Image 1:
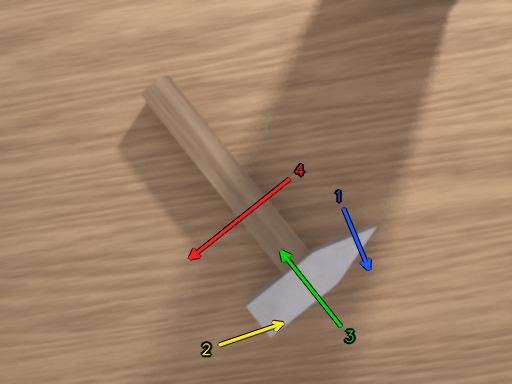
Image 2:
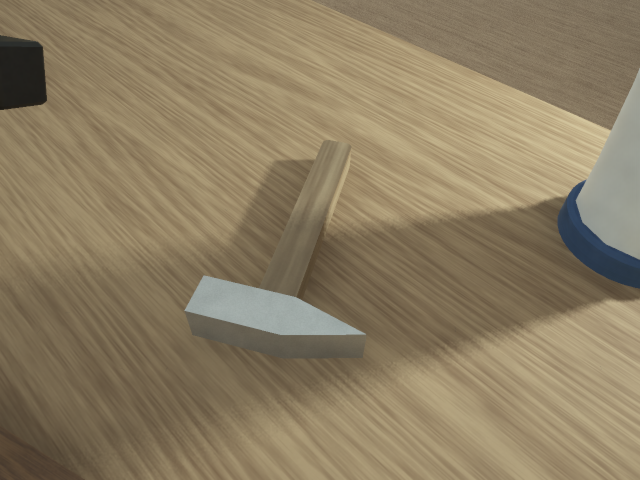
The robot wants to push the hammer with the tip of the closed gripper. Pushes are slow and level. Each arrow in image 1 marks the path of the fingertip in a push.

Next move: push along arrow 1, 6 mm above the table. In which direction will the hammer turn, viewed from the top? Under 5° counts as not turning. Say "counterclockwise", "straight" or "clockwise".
clockwise

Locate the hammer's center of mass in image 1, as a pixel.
(296, 270)
